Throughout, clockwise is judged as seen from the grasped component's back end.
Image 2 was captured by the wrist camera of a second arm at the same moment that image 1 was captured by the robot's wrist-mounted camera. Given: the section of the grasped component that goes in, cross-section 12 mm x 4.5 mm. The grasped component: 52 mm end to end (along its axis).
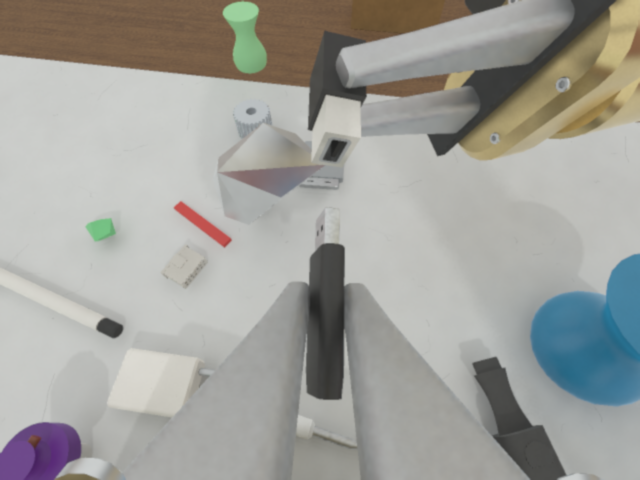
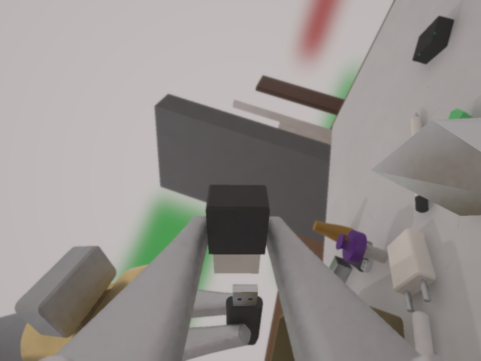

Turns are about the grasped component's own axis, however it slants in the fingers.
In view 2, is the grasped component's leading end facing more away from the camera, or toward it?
Toward
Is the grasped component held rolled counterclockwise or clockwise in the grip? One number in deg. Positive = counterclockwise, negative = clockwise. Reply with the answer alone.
-15
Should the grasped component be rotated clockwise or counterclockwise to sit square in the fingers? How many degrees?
Counterclockwise, 15 degrees
